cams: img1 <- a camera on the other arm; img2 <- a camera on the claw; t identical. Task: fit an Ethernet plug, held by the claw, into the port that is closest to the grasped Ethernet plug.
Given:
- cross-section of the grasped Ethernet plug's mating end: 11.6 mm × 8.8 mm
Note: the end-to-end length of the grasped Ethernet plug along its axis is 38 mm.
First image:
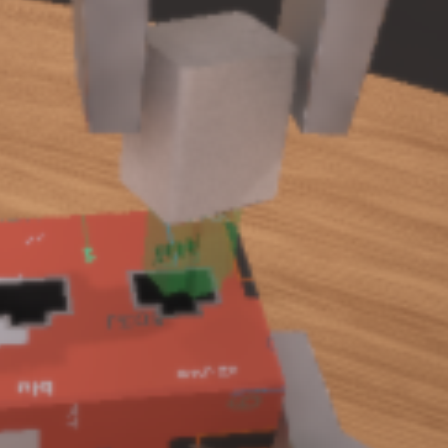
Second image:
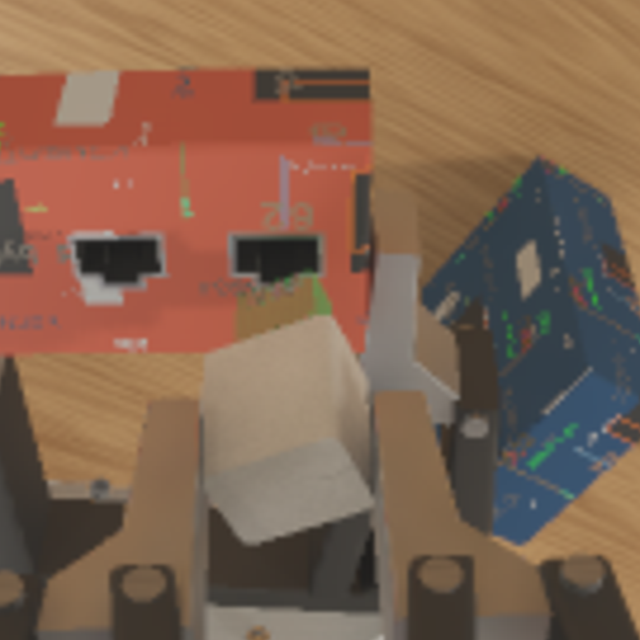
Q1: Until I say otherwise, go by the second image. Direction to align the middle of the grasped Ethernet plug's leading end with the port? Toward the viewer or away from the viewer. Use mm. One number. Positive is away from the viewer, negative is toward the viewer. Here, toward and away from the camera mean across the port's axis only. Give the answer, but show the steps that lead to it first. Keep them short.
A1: The second image: leading end at [283, 298], port at [276, 255]
The first image: leading end at [186, 273], port at [174, 287]
Let g be the gap along the axis, d the offset away from the second image's camera, and s the offset to the right in the second image
s ≈ 1.2 mm
In the second image it looks 6.1 mm out along the axis: 0.67 g + 0.74 d = 6.1
In the first image it looks 2.2 mm out along the axis: 0.73 g - 0.68 d + 0.11 s = 2.2
Solving: g = 5.7 mm, d = 3.1 mm
Answer: -3.1
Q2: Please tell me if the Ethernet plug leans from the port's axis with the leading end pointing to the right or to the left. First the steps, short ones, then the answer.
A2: Leading end at [283, 298]
30 mm back along its center line: [287, 446]
If it were straight, that would be at [277, 461]
The difference has a component of 9.8 px to the right
At about 7.97 px/mm, that's 9.8 / 7.97 = 1.2 mm
Its rear end leans asin(1.2 / 30) = 2° that way, so its leading end points to the left
Answer: Left
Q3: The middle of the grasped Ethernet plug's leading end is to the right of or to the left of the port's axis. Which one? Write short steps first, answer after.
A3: Leading end at [283, 298], port at [276, 255]
Gap along the axis ≈ 5.7 mm
Pushed straight in, it lands at [284, 271]
Its miss has a component of 8.7 px to the right
Scale that way ≈ 7.01 px/mm
Offset = 8.7 / 7.01 = 1.2 mm
Answer: Right
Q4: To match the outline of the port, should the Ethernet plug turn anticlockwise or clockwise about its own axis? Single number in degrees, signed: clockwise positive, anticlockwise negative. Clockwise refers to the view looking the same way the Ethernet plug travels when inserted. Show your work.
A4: Across its leading end, its midline runs from [245, 311] to [321, 285]
Matched to the port, that would run from [242, 299] to [324, 297]
So it's rolled about 22° anticlockwise
Answer: 22
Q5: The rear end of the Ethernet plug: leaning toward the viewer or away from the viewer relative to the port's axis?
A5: Toward
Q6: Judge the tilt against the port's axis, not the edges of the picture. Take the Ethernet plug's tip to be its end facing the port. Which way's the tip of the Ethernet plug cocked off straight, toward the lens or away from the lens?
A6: Away
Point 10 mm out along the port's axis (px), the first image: [178, 238]
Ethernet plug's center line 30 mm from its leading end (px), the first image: [209, 94]
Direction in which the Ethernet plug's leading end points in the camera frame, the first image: [-0.06, 0.69, 0.72]
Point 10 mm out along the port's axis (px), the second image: [274, 303]
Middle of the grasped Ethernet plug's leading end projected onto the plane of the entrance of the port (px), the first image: [184, 301]
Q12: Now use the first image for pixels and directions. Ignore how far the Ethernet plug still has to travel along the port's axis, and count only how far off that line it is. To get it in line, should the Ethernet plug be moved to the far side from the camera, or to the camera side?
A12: To the far side from the camera, 2.8 mm.
